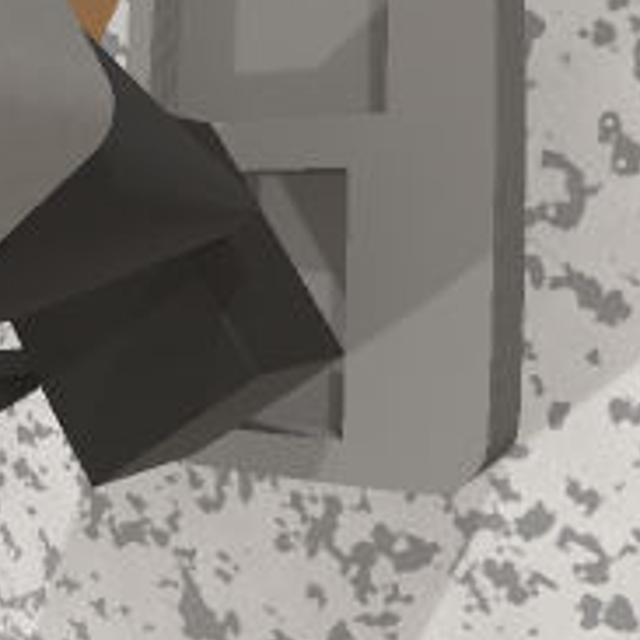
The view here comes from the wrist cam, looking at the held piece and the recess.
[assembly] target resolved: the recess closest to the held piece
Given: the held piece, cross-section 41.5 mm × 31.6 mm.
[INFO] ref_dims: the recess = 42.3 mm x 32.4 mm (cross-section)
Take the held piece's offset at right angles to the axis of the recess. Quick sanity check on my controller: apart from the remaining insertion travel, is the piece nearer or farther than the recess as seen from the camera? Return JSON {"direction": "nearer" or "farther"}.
{"direction": "farther"}
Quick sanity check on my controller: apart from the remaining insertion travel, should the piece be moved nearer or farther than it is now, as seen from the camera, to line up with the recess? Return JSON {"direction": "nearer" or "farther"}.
{"direction": "nearer"}
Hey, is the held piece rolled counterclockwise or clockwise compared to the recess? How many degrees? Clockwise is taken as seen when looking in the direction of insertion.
counterclockwise, 34 deg
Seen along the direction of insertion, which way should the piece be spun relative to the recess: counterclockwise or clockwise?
It should be spun clockwise.
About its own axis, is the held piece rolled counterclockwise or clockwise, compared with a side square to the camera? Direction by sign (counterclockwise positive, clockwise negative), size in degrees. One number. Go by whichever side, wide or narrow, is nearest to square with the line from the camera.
+29
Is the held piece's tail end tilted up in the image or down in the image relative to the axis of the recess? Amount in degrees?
down, 1 deg
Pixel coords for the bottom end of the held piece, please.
(202, 291)
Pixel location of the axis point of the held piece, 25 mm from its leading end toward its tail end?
(101, 298)
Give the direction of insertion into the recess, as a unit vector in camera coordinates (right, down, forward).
[0.41, 0.01, 0.91]
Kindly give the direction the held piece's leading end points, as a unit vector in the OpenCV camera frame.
[0.41, -0.01, 0.91]
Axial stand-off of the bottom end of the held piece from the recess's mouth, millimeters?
8.1 mm
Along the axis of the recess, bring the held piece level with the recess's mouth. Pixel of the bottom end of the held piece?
(229, 290)
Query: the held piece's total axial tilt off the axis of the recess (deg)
1 deg
